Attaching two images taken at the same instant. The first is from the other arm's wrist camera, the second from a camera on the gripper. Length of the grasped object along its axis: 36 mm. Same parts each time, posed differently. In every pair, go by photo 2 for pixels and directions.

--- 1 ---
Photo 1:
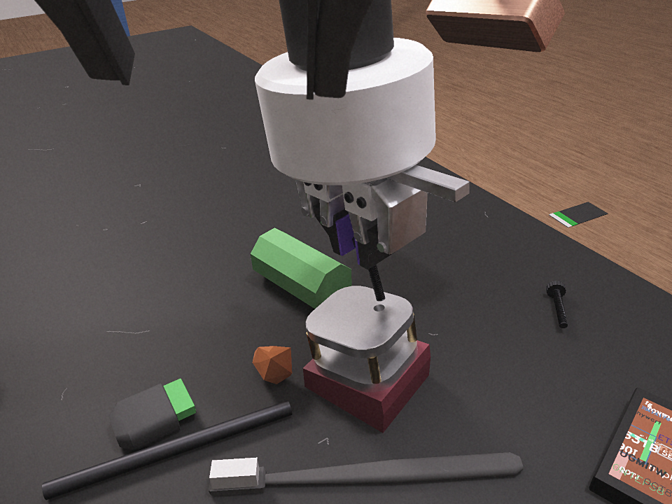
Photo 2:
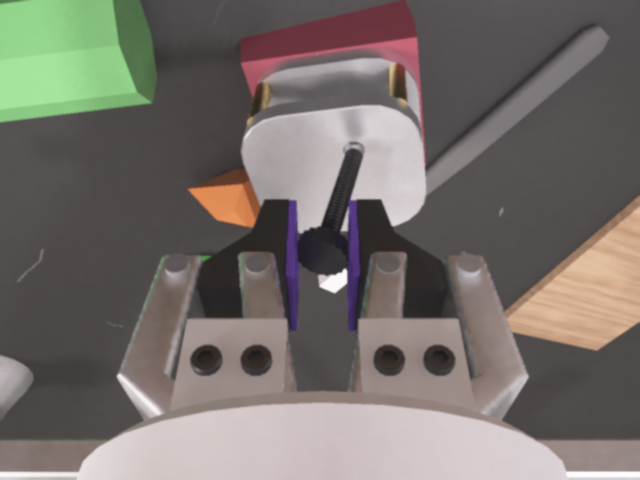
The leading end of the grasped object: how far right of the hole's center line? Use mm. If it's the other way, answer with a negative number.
0
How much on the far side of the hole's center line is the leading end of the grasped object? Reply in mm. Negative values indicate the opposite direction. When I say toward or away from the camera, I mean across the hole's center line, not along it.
-2
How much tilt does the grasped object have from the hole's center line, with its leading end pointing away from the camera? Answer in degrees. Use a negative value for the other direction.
1
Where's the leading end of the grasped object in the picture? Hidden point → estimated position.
x=354, y=154

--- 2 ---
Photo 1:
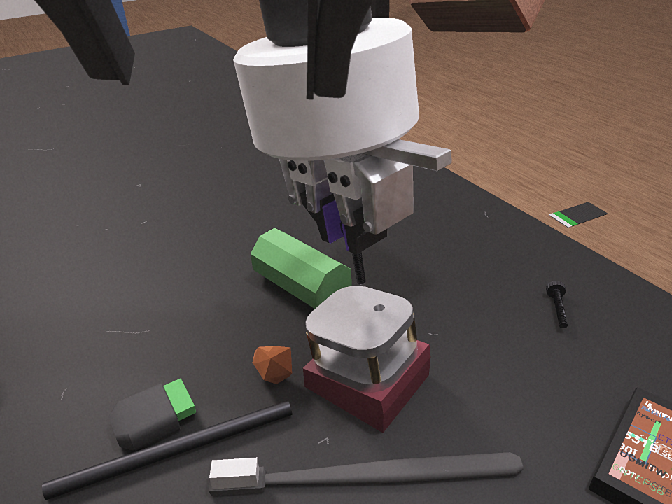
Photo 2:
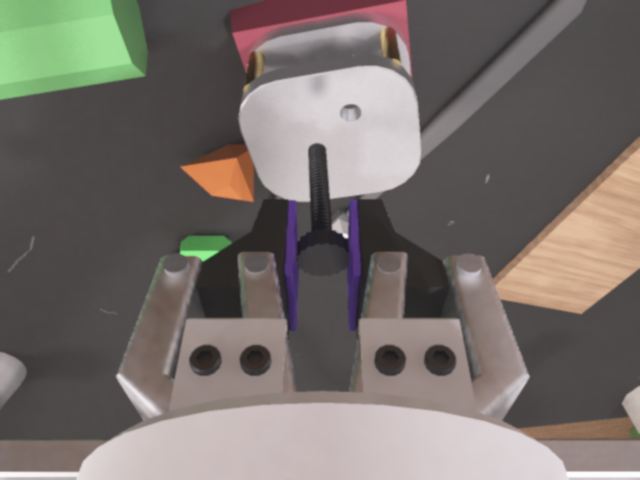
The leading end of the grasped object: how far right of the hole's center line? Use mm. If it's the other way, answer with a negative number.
-9
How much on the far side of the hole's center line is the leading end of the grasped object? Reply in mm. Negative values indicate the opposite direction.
1
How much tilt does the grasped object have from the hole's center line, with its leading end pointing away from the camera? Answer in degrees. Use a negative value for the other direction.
-1
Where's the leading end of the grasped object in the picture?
x=317, y=149

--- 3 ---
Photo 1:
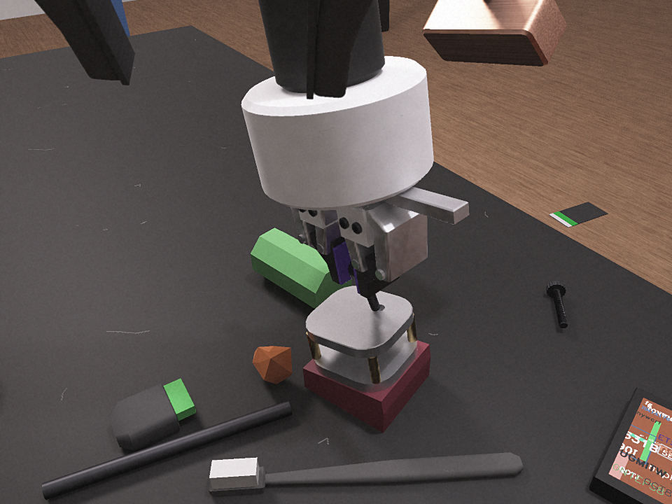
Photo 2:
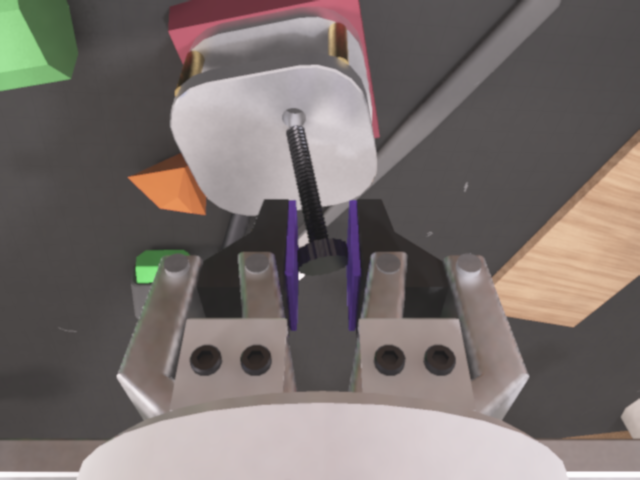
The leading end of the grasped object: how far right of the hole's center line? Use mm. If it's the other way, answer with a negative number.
0
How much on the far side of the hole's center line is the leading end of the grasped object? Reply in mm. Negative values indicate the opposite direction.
2
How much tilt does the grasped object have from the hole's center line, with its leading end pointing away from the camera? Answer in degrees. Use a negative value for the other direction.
-17
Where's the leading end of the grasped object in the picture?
x=295, y=130
